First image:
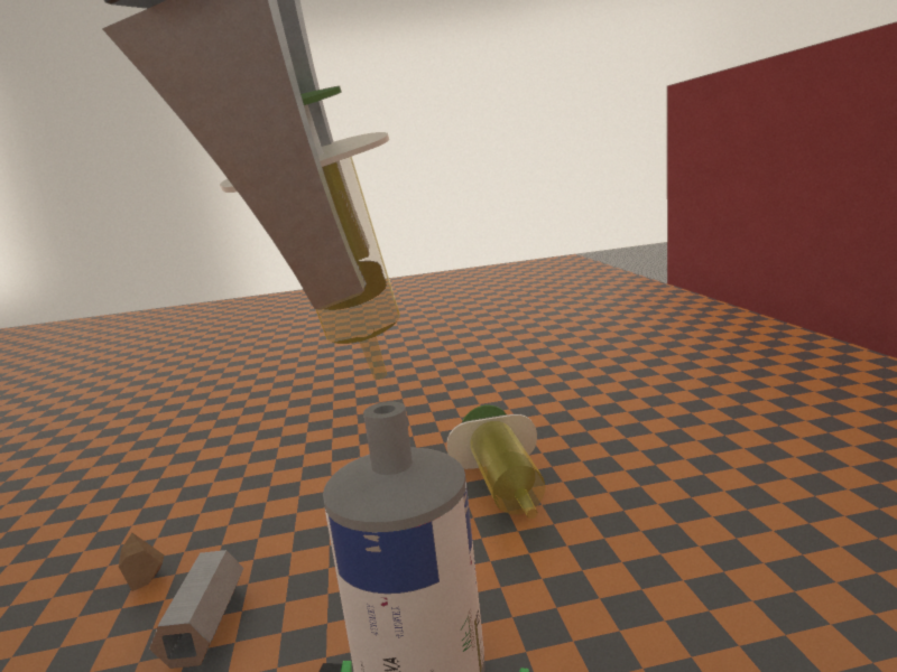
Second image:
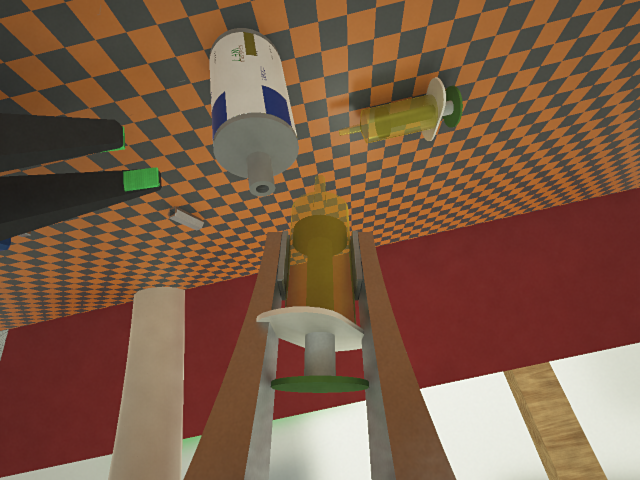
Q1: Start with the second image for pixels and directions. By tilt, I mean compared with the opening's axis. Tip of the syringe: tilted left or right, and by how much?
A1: Right by 11°

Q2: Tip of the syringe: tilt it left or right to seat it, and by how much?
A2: Left by 11°

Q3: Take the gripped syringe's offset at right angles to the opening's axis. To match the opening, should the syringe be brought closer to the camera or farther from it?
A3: Farther

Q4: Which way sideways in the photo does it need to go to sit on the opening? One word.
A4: left

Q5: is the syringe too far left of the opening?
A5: no

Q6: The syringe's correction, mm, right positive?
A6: -27.1 mm

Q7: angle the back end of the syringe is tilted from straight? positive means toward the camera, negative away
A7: +9°

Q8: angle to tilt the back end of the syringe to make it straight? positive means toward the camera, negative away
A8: -9°

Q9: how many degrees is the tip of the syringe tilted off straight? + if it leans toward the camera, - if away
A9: -9°
